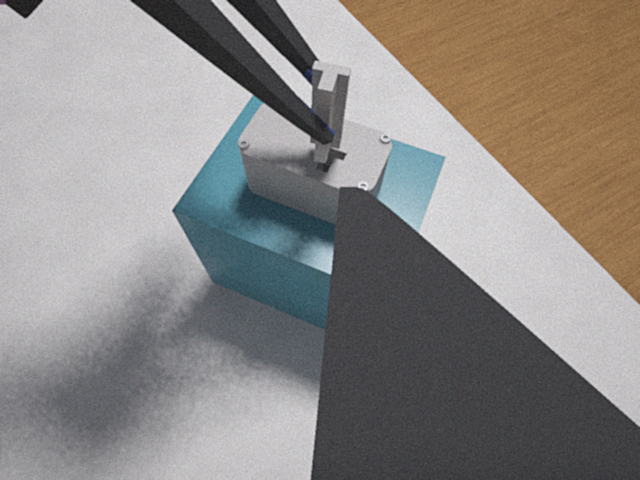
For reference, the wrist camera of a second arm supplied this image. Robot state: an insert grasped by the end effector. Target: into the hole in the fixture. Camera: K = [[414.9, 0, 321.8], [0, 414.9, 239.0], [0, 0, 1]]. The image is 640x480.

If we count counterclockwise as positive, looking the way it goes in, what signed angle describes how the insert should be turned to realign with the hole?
-10°
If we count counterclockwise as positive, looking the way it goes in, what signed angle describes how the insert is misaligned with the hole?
10°
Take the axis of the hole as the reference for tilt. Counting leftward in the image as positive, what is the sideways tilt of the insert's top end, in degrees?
-2°
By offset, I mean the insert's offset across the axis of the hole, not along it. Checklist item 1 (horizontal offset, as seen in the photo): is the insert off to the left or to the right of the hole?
Left
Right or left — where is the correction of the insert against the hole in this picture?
Right
